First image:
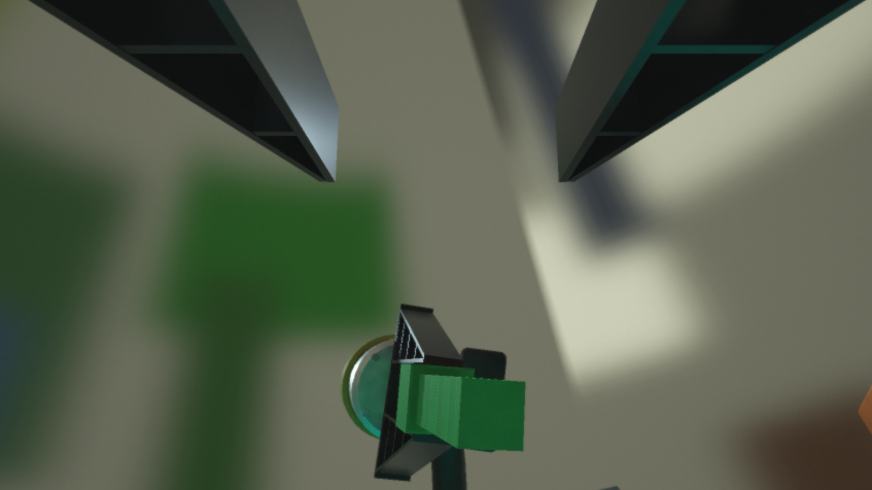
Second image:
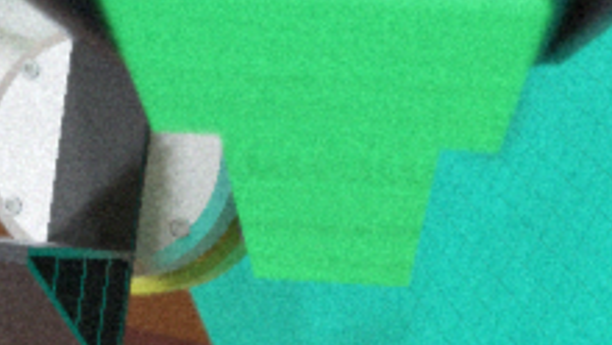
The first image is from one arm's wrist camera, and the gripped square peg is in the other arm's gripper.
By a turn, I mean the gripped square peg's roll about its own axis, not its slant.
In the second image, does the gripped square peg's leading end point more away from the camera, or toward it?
away
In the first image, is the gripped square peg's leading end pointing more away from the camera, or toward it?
toward
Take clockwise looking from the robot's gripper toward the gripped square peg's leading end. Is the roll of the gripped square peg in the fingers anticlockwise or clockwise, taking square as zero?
clockwise
